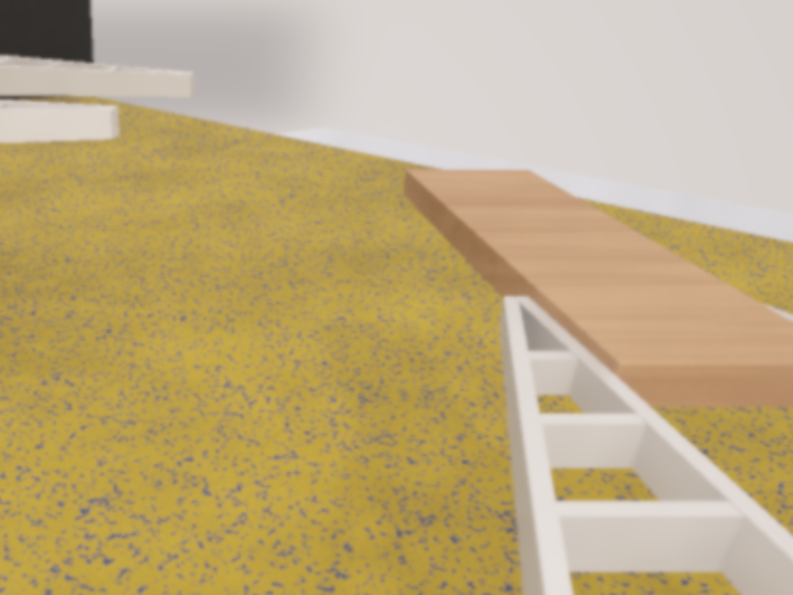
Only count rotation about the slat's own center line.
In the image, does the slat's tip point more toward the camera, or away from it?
away
